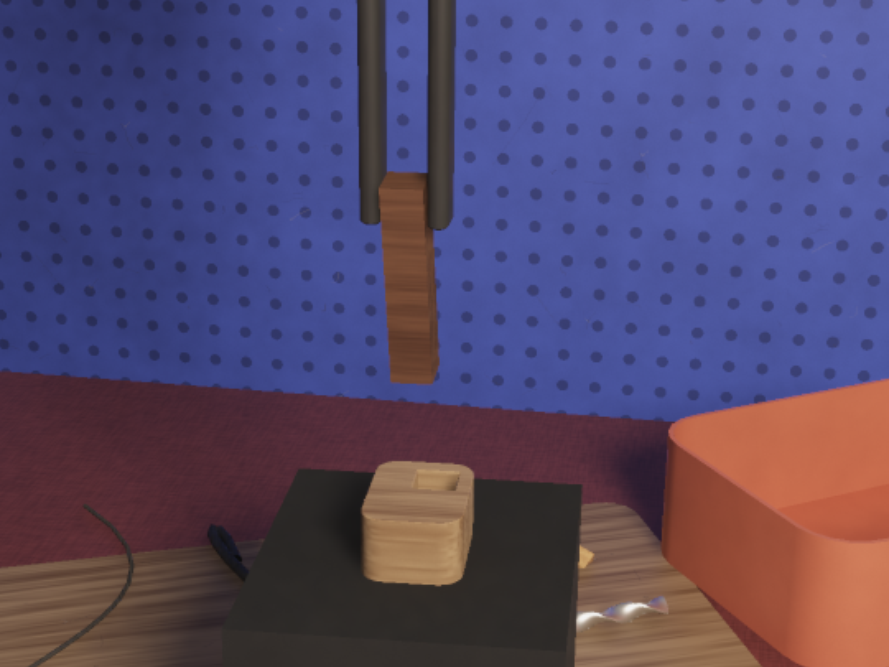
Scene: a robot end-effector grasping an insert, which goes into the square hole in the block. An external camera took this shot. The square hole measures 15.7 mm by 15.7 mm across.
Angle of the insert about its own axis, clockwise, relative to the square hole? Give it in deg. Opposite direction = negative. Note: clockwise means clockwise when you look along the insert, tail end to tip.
3.0

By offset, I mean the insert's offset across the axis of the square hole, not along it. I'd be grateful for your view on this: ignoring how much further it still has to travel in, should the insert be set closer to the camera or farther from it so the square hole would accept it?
farther

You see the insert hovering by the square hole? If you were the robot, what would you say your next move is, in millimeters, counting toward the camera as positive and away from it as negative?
-5.7 mm

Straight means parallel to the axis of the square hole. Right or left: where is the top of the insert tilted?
left

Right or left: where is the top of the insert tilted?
left

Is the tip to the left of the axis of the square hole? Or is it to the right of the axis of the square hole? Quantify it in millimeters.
7.8 mm left

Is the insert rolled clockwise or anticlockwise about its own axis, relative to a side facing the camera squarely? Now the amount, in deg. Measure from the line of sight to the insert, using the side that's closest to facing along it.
12.1 deg clockwise

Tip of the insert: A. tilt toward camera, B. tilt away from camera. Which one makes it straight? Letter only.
A

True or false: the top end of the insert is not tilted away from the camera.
True

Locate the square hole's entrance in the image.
(435, 479)

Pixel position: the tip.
(415, 373)

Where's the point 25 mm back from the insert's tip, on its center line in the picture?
(412, 311)

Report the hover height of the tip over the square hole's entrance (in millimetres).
44.8

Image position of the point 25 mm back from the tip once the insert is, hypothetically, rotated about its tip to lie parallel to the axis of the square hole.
(415, 308)

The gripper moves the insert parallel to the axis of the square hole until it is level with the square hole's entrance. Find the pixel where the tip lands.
(414, 486)

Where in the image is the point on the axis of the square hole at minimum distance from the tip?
(437, 368)
